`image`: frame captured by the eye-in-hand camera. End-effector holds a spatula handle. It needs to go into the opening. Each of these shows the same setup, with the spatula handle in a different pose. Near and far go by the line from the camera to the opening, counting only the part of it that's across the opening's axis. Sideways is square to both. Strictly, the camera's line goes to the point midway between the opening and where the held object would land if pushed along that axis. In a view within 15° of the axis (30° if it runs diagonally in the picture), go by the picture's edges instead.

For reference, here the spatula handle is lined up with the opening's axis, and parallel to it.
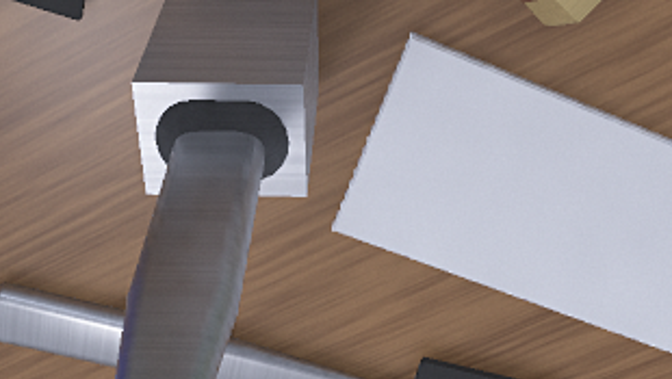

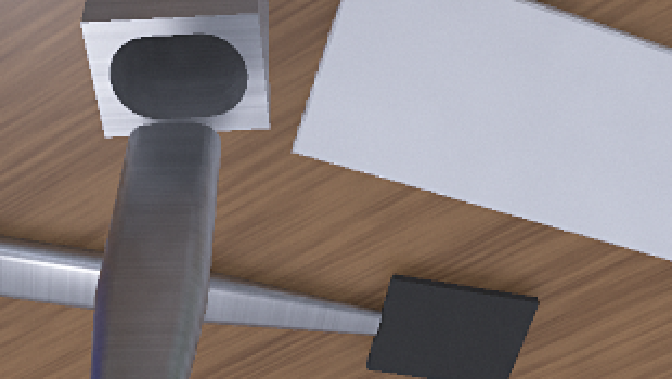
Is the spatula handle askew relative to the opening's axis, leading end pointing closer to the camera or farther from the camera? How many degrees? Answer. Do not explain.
4° farther
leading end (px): (176,134)
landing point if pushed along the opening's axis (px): (177,124)

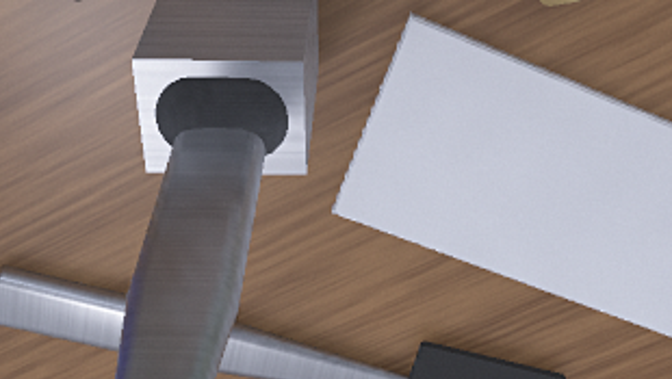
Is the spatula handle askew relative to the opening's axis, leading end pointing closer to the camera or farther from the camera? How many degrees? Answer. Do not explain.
0°
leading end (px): (221,140)
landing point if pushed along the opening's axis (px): (224,130)

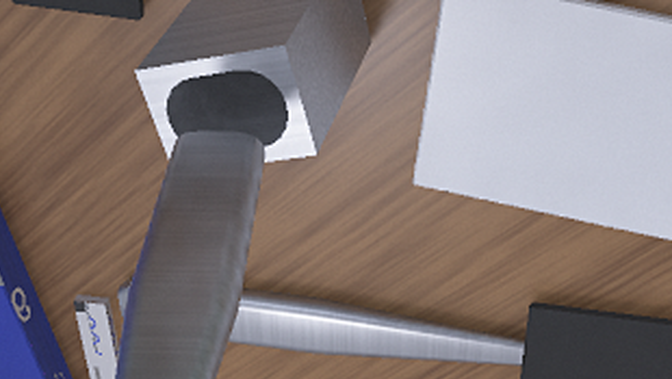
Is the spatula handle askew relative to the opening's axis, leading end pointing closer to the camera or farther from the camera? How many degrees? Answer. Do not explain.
8° farther
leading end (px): (221,142)
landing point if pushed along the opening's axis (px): (239,114)

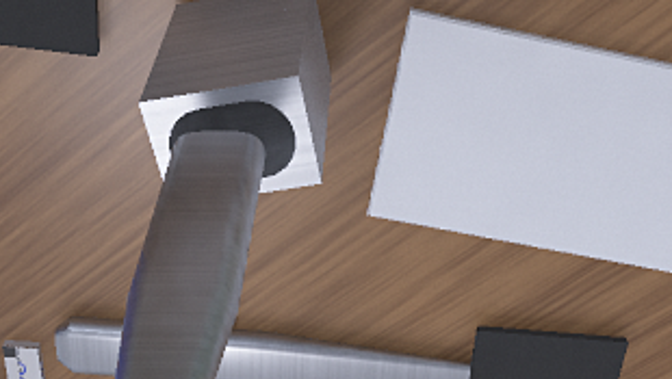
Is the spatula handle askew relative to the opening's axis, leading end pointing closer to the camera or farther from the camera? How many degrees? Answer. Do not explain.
0°
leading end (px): (221,142)
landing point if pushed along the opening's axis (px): (226,122)

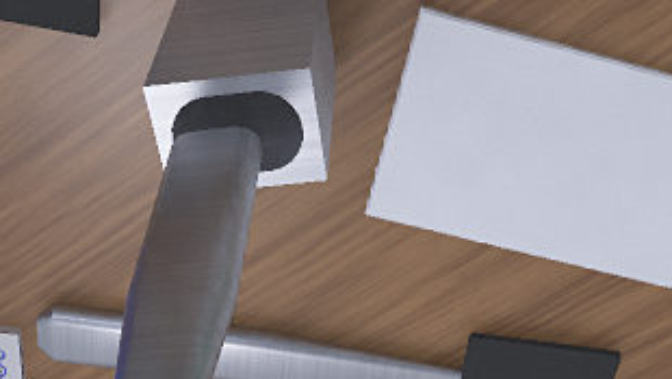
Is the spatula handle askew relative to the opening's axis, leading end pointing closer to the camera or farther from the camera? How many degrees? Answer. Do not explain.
0°
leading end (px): (219,140)
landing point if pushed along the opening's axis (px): (221,131)

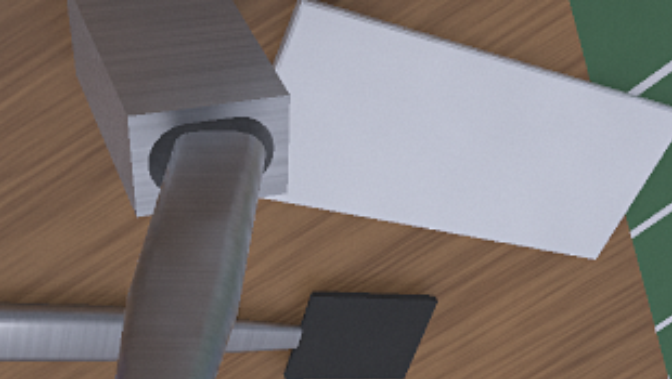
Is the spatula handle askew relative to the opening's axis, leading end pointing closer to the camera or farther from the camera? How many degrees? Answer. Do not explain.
17° farther
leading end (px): (221,142)
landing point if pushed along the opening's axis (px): (215,130)

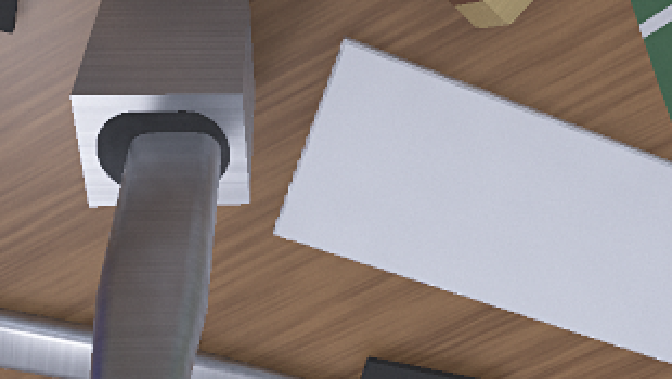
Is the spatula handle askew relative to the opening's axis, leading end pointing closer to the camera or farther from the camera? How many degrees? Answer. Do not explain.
0°
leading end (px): (176,143)
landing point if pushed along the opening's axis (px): (177,141)
